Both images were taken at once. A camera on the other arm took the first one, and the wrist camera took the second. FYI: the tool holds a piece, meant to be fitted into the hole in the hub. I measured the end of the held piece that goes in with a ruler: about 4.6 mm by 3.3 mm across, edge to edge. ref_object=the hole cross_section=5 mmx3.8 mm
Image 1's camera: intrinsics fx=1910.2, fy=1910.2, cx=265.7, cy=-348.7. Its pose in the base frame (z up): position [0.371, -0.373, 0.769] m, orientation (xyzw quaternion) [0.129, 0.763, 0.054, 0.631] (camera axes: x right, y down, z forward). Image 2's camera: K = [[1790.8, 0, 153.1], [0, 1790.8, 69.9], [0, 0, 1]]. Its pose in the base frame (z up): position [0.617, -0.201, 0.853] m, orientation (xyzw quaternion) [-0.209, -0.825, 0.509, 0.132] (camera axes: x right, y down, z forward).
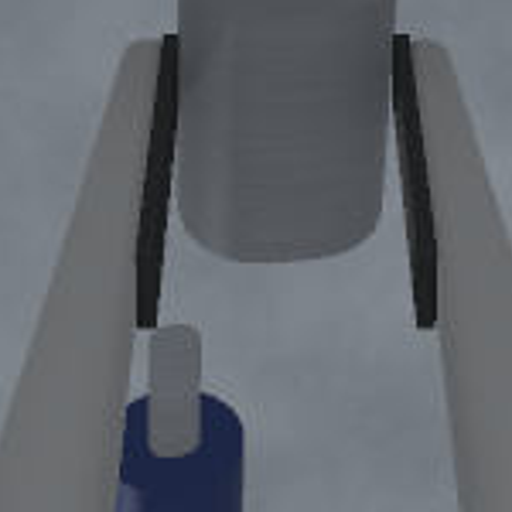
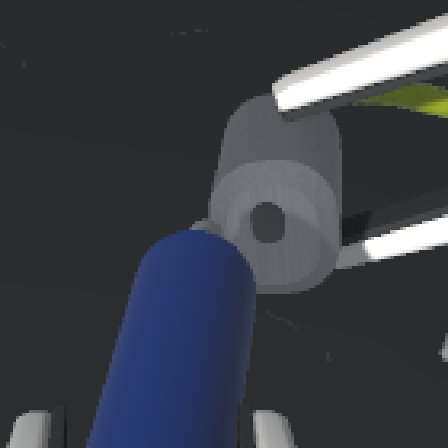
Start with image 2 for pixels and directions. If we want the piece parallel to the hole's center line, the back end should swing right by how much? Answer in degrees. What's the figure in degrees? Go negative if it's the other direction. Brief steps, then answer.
Tip at [206, 239]
30 mm back along its center line: [176, 381]
If it were straight, that would be at [176, 381]
The difference has a component of 0.1 px right
At about 11.97 px/mm, that's 0.1 / 11.97 = 0.0 mm
Its back end leans asin(0.0 / 30) = 0° that way
Final answer: 0
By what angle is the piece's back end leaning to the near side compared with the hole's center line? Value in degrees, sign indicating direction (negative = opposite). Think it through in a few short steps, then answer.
Tip at [206, 239]
30 mm back along its center line: [176, 381]
If it were straight, that would be at [176, 381]
The difference has a component of 0.0 px to the near side
At about 10.69 px/mm, that's 0.0 / 10.69 = 0.0 mm
Its back end leans asin(0.0 / 30) = 0° that way
Final answer: 0
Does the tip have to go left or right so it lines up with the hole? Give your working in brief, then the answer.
Tip at [206, 239], hole at [267, 222]
Gap along the axis ≈ 18.0 mm
Pushed straight in, it lands at [219, 174]
Its miss has a component of 55.1 px left
Scale that way ≈ 9.17 px/mm
Offset = 55.1 / 9.17 = 6.0 mm
Final answer: Right
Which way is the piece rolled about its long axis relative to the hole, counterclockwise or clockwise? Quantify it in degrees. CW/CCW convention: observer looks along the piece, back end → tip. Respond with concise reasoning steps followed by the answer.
Across its tip, its midline runs from [189, 239] to [223, 240]
Matched to the hole, that would run from [189, 241] to [223, 238]
So it's rolled about 7° clockwise
Final answer: Clockwise, 7 degrees
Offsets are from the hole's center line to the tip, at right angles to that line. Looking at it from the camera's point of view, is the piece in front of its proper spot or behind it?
front
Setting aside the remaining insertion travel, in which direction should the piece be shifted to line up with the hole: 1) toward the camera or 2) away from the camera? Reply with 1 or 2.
2
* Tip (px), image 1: [174, 339]
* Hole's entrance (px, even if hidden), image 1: [257, 212]
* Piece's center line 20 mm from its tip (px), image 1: [173, 499]
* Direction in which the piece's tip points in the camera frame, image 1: [0.03, -0.89, -0.46]
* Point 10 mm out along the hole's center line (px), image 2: [263, 259]
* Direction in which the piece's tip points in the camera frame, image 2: [0.11, -0.30, 0.95]
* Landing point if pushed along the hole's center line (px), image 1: [175, 178]
